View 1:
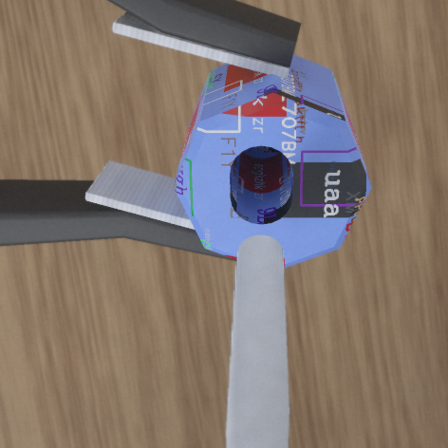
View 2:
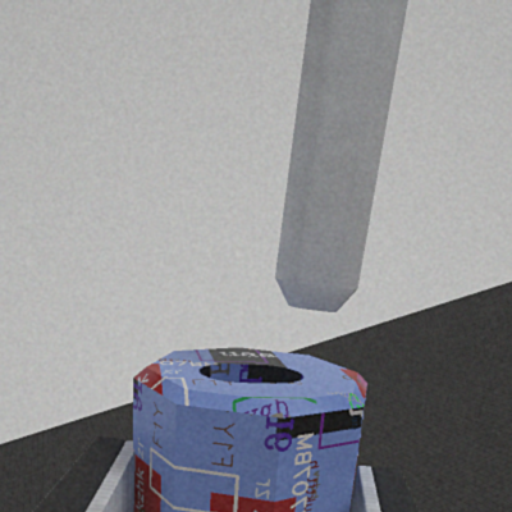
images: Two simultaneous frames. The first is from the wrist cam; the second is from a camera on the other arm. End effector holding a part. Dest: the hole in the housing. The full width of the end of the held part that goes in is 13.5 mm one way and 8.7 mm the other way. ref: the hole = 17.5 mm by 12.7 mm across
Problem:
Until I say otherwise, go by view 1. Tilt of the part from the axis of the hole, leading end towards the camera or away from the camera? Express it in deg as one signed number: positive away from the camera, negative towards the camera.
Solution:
-3
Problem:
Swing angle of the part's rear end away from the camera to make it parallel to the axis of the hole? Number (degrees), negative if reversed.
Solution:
-3
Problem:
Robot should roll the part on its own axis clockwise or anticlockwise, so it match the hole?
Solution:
anticlockwise
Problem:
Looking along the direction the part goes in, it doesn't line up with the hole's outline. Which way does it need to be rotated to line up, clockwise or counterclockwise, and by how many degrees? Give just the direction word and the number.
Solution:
counterclockwise 6
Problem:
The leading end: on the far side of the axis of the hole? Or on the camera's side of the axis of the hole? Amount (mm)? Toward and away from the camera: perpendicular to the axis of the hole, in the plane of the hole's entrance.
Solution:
9.2 mm to the far side
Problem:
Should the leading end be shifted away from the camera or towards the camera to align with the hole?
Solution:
towards
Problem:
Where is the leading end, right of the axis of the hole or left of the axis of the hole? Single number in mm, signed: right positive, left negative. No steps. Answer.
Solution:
-0.3
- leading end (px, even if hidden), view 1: (259, 253)
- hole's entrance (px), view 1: (261, 186)
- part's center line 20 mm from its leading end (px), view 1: (258, 317)
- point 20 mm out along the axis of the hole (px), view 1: (261, 233)
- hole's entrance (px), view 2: (251, 373)
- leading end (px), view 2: (312, 308)
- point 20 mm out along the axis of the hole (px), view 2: (260, 246)
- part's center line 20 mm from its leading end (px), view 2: (332, 174)
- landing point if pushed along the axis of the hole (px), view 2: (305, 375)
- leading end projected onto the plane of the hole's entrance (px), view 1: (259, 226)
